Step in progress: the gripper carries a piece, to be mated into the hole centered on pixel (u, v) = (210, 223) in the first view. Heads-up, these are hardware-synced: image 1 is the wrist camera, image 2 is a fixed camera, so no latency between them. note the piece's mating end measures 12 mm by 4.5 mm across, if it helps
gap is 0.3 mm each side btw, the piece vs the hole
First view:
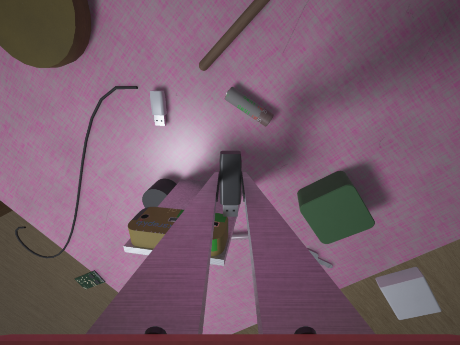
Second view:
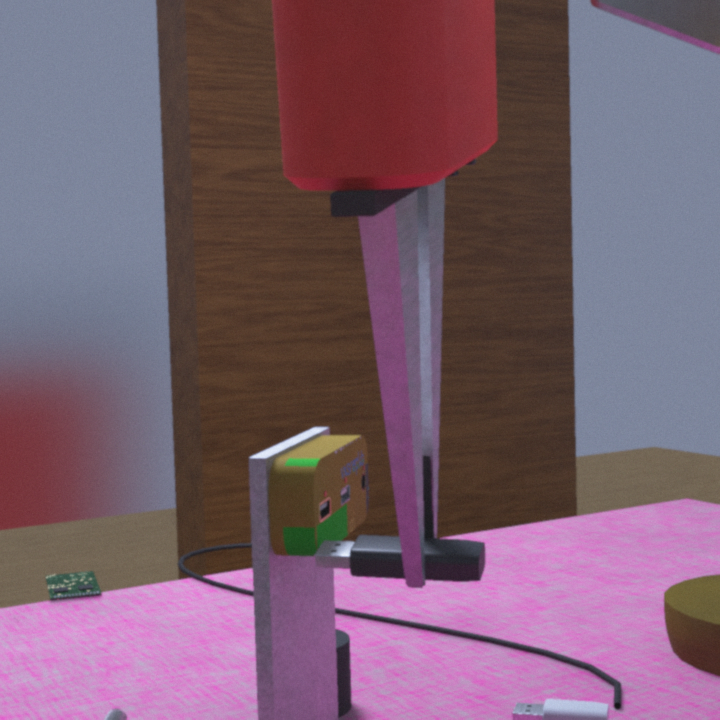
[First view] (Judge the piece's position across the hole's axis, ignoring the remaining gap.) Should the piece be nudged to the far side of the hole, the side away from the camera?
No
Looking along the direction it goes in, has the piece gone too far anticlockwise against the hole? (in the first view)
Yes
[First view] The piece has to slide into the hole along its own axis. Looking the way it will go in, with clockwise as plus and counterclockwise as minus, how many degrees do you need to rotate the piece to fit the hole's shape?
+10°
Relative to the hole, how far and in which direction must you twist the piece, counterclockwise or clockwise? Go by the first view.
Twist it 10° clockwise.
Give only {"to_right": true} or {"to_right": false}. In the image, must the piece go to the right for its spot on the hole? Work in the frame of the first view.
{"to_right": false}
